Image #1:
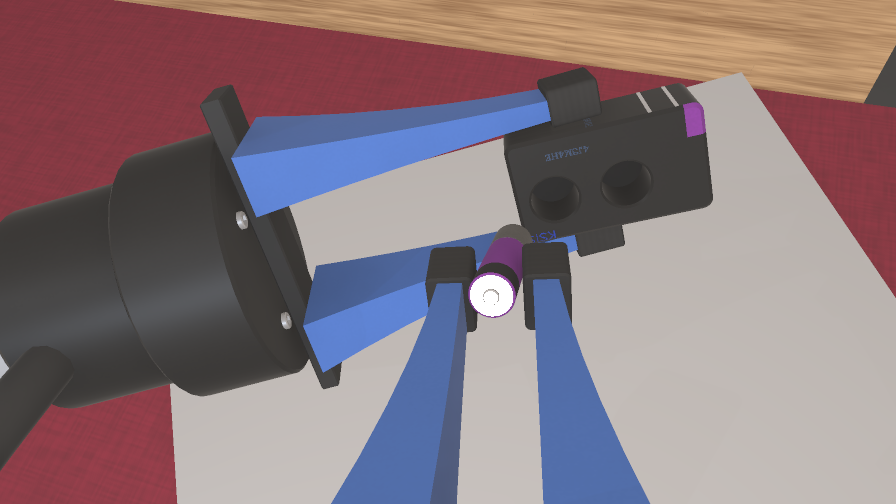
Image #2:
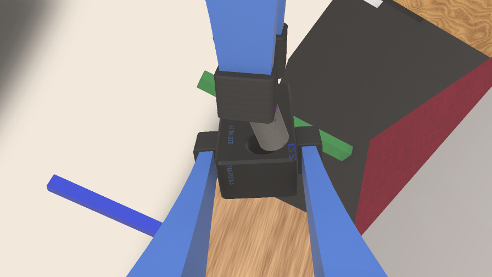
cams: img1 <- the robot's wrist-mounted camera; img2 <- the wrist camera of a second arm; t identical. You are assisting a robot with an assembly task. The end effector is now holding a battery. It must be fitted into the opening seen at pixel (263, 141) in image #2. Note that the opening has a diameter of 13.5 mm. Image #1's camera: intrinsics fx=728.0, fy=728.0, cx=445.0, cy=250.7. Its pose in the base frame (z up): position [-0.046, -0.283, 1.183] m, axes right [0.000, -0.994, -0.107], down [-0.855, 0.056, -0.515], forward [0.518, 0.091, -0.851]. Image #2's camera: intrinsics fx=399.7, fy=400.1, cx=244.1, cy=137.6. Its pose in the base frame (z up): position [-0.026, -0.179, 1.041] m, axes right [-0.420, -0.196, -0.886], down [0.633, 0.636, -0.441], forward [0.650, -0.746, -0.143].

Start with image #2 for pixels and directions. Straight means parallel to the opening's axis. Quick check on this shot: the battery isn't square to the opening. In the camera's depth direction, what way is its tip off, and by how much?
Away from the camera, 5°
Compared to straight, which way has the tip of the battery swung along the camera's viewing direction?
Away from the camera
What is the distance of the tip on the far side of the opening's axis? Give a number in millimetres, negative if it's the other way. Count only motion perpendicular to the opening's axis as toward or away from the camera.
-13.5
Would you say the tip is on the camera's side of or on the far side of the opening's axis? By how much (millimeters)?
Camera's side, 13.5 mm
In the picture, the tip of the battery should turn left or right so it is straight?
left
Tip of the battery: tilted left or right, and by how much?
Right by 14°
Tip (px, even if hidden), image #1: x=513, y=242
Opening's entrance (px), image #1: x=555, y=199
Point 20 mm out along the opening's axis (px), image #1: x=561, y=231
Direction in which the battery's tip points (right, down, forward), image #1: [0.20, -0.28, 0.94]
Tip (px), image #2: x=274, y=140
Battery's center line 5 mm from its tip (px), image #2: x=270, y=130
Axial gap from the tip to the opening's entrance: 11.7 mm
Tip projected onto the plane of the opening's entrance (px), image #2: x=275, y=164
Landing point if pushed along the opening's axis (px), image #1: x=512, y=223
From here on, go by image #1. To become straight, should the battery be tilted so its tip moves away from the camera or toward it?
It should be tilted so its tip moves toward the camera.
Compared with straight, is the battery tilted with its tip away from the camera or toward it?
It's tilted with its tip away from the camera.
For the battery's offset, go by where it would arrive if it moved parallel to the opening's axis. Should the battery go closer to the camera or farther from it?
Closer
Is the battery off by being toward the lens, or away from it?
Away from the lens, 5.7 mm.
